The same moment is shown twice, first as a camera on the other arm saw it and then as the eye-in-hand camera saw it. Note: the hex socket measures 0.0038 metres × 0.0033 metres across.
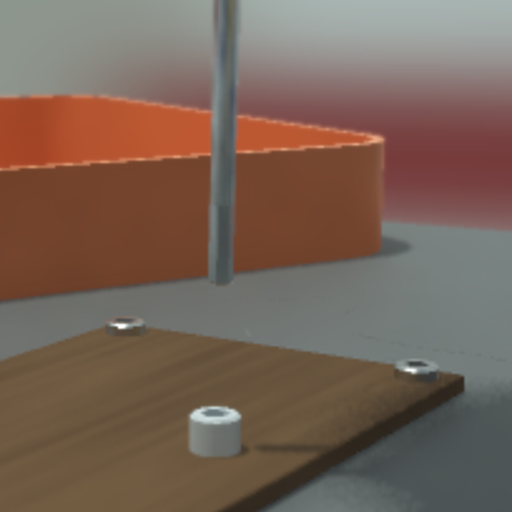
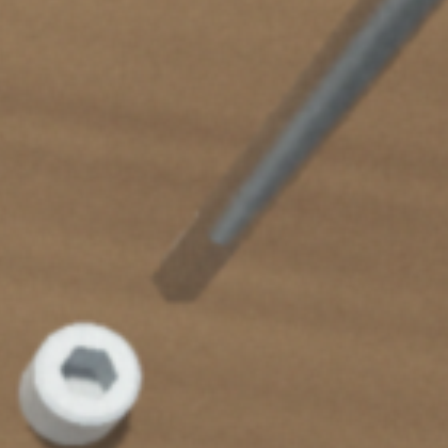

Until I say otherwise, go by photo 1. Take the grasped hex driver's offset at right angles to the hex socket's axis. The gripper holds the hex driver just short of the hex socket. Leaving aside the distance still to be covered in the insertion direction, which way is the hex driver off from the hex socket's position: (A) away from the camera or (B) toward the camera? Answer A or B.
A

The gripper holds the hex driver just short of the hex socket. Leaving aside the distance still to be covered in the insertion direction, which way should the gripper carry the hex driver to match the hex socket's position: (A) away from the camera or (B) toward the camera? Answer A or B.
B

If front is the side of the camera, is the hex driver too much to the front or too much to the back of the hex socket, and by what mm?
Too much to the back, 1.0 mm.
